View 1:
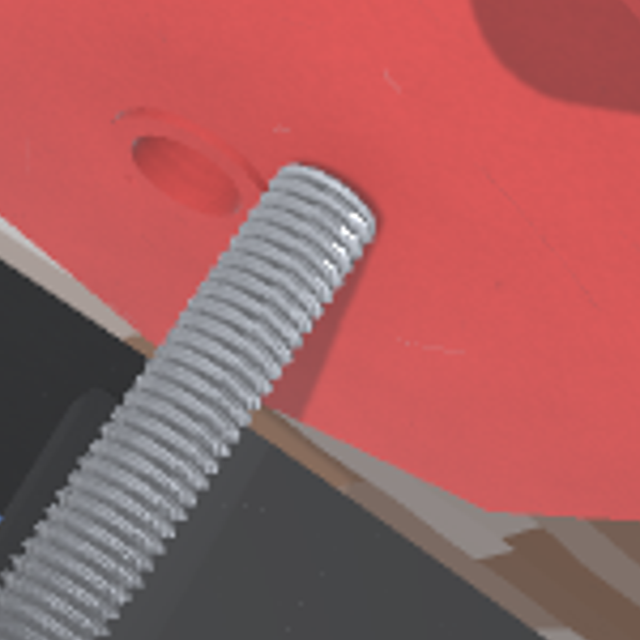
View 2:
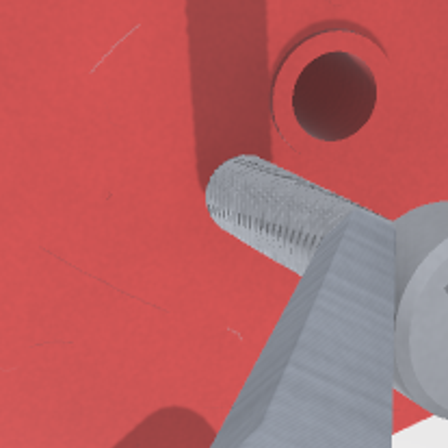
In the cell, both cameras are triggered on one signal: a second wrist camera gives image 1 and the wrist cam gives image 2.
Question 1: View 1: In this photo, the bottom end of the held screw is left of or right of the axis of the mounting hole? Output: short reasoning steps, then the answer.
Tip at (328, 199), mounting hole at (186, 176)
Gap along the axis ≈ 0.6 mm
Pushed straight in, it lands at (331, 194)
Its miss has a component of 133.4 px right
Scale that way ≈ 11.45 px/mm
Offset = 133.4 / 11.45 = 11.7 mm
Answer: right
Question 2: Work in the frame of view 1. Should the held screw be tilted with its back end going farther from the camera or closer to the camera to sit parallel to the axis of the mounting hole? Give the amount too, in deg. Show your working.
If it were straight, the held screw would be seen about 63° from end-on
It's seen about 67° from end-on
Its back end leans 67 - 63 = 4° farther from the camera, so its tip points closer to the camera
Answer: 4 deg closer
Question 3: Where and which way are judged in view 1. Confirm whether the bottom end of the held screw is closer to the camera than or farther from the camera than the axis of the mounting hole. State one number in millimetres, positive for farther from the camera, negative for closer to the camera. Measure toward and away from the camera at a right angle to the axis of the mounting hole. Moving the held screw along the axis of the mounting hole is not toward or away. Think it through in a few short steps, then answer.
View 1: tip at (328, 199), mounting hole at (186, 176)
View 2: tip at (241, 193), mounting hole at (335, 96)
Let g be the gap along the axis, d the offset away from view 1's camera, and s the offset to the right in view 1
s ≈ 11.6 mm
In view 1 it looks -4.9 mm out along the axis: 0.9 g + 0.43 d - 0.02 s = -4.9
In view 2 it looks 16.1 mm across the axis (down is positive): -0.89 d + 0.46 s = 16.1
Solving: g = 0.6 mm, d = -12.1 mm
Answer: -12.1
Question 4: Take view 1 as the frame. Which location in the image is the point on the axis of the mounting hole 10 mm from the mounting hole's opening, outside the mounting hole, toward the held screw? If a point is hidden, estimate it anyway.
(132, 262)
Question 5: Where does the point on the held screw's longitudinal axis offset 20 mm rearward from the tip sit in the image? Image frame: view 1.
(202, 387)
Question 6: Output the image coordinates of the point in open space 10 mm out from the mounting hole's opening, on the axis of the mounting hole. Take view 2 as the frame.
(368, 116)
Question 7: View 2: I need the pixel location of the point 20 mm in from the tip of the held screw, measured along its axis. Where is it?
(311, 230)
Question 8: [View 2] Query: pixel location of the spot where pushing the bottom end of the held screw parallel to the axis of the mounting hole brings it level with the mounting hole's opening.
(239, 192)
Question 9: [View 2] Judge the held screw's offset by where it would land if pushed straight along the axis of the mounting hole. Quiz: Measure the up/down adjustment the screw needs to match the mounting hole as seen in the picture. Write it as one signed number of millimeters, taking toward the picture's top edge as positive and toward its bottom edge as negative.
+10.5 mm
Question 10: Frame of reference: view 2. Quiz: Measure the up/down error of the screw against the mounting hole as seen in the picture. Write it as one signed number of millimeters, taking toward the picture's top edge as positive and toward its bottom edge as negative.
-10.5 mm
